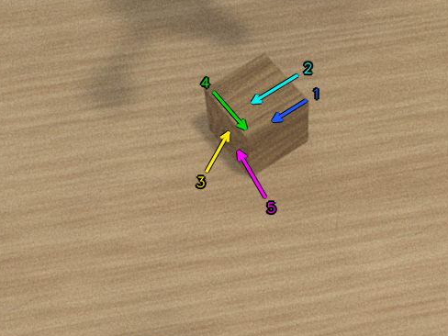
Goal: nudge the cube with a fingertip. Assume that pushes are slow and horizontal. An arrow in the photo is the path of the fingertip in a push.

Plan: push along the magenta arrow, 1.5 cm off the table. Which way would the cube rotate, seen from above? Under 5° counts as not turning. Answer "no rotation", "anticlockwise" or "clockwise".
clockwise
